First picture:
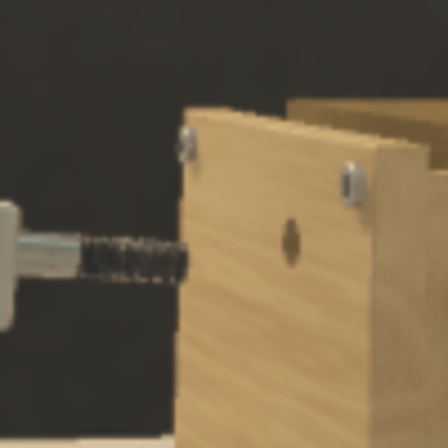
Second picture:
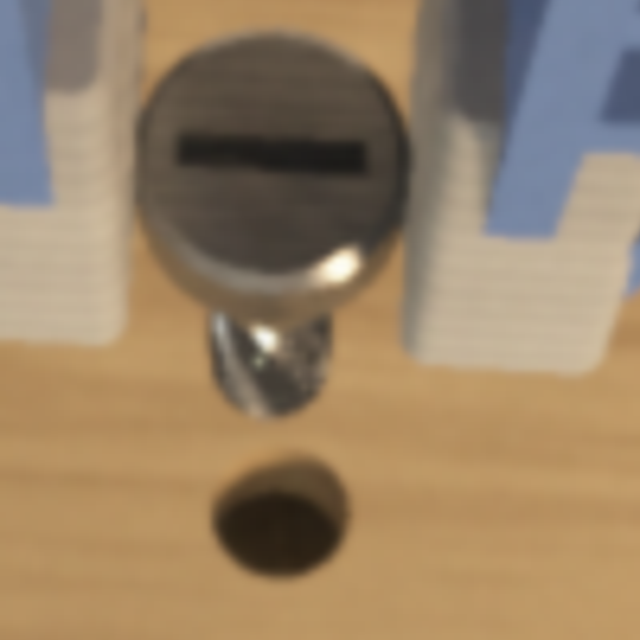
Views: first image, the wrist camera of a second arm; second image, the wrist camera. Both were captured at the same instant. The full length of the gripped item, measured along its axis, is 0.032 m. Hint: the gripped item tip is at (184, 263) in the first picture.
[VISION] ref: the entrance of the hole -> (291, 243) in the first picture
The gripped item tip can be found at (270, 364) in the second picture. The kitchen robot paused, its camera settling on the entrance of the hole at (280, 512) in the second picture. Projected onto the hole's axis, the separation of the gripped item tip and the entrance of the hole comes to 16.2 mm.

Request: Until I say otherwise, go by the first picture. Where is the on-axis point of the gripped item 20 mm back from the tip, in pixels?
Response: (44, 254)

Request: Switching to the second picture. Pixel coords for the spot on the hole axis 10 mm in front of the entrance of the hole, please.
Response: (284, 452)

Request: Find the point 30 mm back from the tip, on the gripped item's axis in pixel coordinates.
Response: (272, 170)

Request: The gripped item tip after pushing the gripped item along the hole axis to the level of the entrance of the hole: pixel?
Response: (264, 468)

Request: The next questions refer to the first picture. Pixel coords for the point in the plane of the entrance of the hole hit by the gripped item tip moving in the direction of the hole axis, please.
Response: (293, 261)

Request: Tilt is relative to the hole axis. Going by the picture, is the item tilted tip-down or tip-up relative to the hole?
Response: tip-down

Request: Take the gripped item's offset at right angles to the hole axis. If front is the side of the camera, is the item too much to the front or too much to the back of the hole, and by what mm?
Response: Too much to the front, 0.7 mm.

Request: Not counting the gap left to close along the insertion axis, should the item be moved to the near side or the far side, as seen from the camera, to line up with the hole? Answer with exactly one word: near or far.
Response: far

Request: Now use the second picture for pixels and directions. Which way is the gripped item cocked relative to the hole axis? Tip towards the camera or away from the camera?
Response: away

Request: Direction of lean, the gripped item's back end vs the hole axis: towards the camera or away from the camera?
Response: towards
